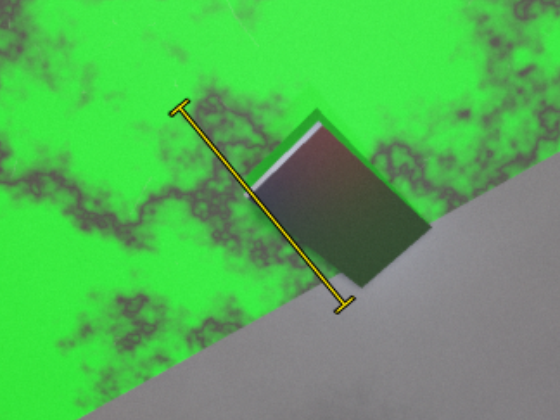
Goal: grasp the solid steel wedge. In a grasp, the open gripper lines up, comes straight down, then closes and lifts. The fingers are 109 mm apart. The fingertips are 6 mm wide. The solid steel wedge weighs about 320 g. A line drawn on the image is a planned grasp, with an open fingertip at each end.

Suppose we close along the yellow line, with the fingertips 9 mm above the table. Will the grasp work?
No.
